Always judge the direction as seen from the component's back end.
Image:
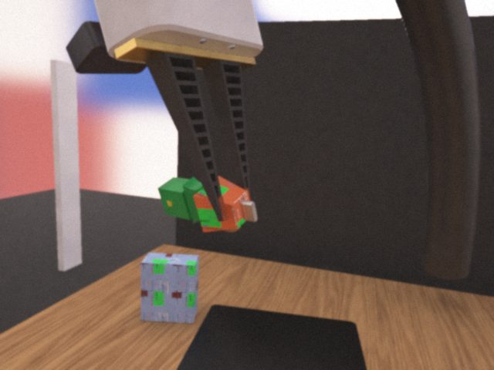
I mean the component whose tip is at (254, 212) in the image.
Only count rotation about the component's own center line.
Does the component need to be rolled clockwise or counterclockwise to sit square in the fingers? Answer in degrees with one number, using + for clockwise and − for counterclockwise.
-19
